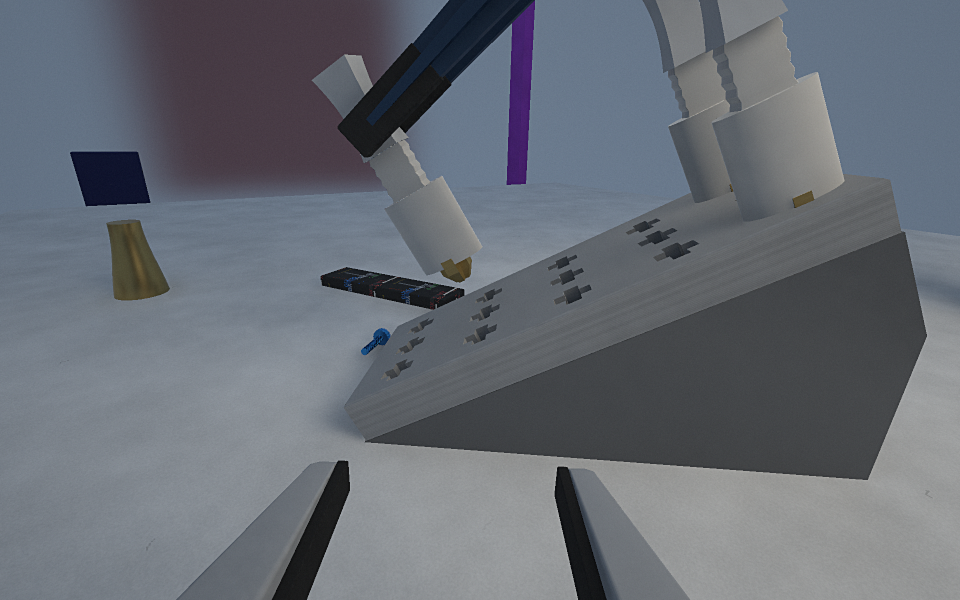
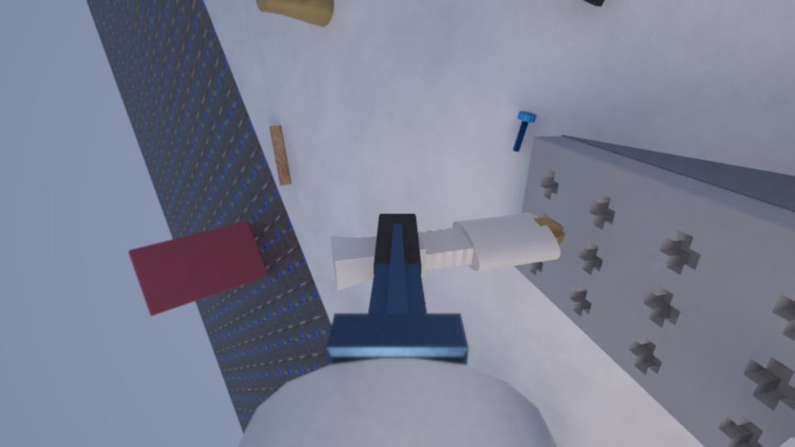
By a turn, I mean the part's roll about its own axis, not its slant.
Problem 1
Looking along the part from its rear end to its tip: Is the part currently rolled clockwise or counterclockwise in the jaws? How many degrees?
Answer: Clockwise, 8 degrees

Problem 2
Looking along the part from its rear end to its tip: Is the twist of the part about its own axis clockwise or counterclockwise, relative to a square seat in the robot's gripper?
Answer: Clockwise
